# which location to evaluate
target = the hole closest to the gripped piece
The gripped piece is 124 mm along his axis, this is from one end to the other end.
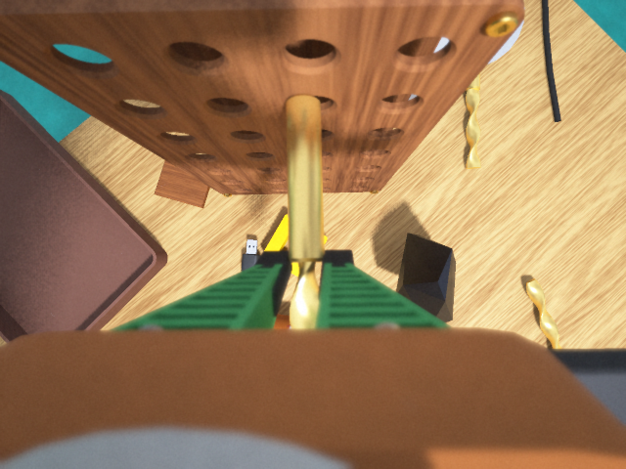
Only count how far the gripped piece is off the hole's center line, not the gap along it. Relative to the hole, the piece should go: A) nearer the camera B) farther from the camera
B
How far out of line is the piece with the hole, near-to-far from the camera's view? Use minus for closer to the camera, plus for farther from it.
-5.8 mm
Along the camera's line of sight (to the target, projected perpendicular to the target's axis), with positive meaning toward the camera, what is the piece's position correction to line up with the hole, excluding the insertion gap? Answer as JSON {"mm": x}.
{"mm": -5.8}
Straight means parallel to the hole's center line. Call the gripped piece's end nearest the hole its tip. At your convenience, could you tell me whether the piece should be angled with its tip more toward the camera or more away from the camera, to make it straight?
Toward
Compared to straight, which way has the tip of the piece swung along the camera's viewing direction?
Away from the camera
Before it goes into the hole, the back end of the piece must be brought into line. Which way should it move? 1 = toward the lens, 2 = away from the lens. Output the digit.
2
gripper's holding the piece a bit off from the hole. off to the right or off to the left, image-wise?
to the left
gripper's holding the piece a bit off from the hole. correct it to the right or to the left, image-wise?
to the right
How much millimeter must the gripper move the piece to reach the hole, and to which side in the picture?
3.6 mm to the right
